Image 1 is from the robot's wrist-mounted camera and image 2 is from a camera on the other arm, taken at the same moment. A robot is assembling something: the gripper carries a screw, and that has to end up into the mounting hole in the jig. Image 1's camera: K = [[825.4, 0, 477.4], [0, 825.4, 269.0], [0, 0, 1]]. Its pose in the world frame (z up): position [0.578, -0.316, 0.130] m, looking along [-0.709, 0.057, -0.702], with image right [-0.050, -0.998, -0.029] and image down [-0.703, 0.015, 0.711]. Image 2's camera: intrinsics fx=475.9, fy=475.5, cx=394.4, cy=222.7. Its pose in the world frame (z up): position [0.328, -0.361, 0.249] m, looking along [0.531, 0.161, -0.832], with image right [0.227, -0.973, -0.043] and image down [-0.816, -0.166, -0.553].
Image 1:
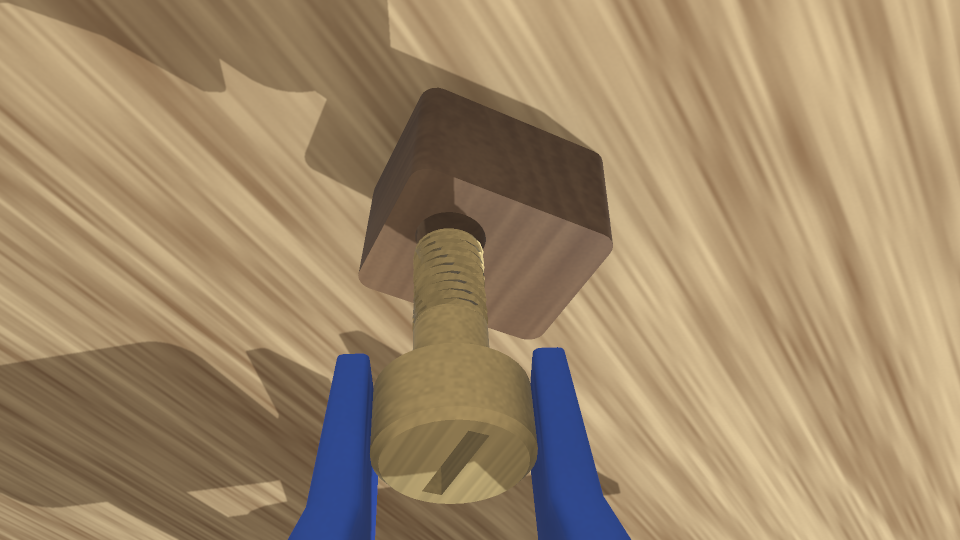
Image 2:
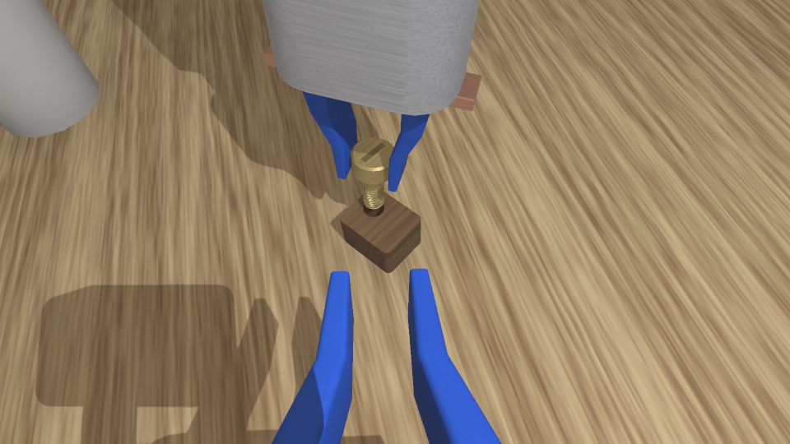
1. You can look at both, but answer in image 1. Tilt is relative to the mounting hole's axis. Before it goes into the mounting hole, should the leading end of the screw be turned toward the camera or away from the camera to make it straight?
toward
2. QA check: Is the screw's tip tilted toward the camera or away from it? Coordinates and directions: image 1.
The tip is tilted 2° away from the camera.
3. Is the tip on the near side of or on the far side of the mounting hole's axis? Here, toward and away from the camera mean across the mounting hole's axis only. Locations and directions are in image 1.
Near side
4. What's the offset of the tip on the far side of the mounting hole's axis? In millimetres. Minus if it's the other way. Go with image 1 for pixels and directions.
-1.3
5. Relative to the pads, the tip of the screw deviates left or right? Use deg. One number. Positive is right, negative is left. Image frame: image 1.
0
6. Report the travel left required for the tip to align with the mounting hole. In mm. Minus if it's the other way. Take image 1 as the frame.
-0.2
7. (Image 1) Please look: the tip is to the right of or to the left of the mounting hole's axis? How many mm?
0.2 mm left
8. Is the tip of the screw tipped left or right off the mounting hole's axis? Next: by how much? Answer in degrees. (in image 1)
4 deg left
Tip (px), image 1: (448, 252)
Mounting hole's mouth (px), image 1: (450, 238)
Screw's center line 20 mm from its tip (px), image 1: (450, 341)
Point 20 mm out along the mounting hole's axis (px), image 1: (443, 324)
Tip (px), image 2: (373, 201)
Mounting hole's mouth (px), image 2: (373, 208)
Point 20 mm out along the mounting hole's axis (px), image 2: (370, 187)
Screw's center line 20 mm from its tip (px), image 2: (373, 179)
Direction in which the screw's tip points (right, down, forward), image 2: [-0.03, 0.55, 0.83]
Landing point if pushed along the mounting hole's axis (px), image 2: (374, 206)
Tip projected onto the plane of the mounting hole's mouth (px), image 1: (449, 233)
